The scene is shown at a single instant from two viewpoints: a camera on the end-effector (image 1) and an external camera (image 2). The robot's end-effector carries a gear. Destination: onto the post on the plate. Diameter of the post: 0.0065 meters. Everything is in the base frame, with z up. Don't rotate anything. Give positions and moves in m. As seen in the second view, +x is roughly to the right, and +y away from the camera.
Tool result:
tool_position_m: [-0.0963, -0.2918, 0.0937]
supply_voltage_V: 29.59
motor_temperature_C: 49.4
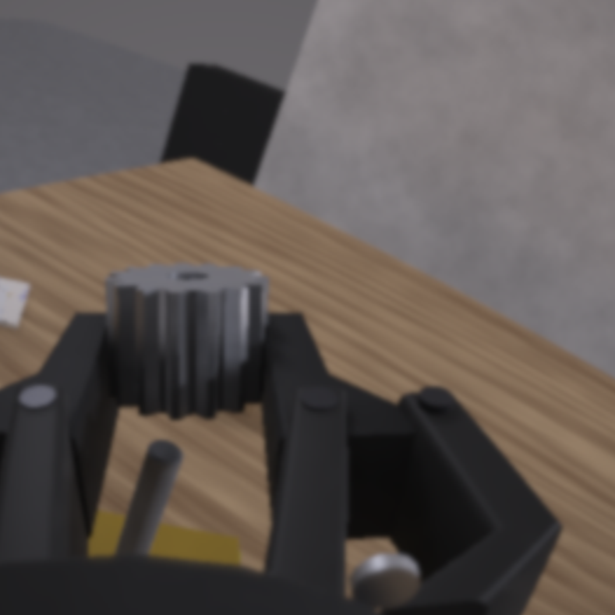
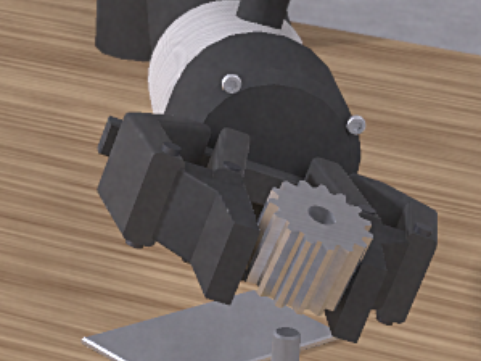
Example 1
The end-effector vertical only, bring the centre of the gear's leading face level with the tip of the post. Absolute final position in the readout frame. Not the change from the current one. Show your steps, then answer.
Now at [-0.0963, -0.2918, 0.0937]
Move by [0.0000, 0.0000, -0.0131]
x: -0.0963 + 0.0000 = -0.0963
y: -0.2918 + 0.0000 = -0.2918
z: 0.0937 - 0.0131 = 0.0806
Final answer: [-0.0963, -0.2918, 0.0806]
